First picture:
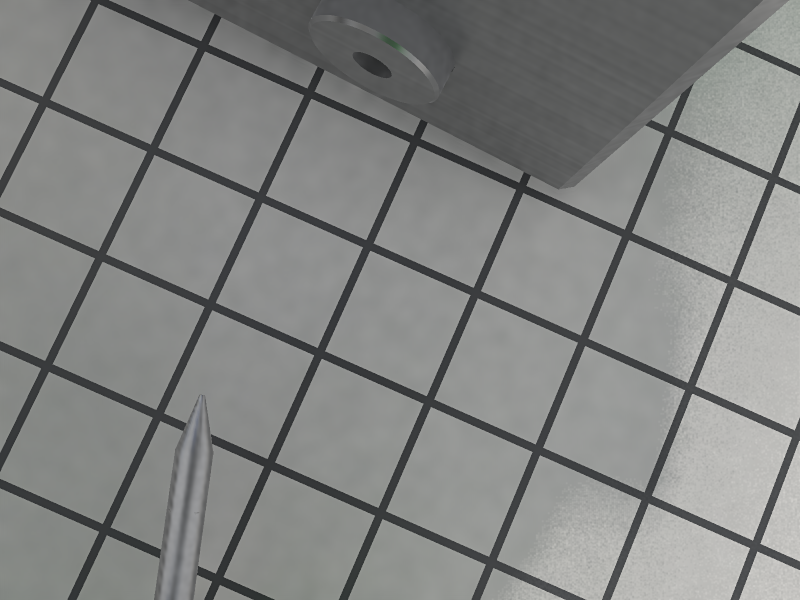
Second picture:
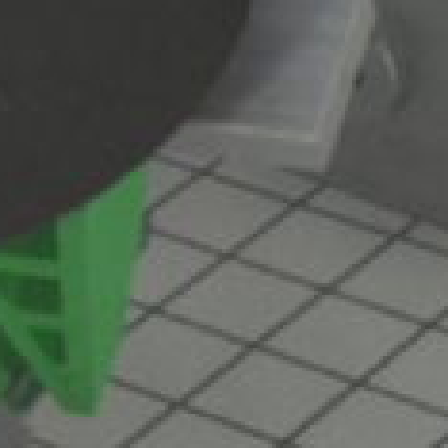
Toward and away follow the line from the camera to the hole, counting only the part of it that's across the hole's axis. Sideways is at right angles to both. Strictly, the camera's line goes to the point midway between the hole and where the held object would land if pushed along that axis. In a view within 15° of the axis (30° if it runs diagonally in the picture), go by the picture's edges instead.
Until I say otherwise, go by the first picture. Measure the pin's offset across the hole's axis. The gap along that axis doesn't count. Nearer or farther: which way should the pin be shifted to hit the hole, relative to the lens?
Nearer
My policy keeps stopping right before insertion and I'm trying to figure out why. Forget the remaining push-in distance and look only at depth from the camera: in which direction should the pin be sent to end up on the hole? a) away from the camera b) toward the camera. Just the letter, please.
b
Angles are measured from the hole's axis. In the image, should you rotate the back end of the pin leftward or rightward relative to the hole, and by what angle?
Leftward, 20°
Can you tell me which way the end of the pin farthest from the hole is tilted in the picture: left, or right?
Right
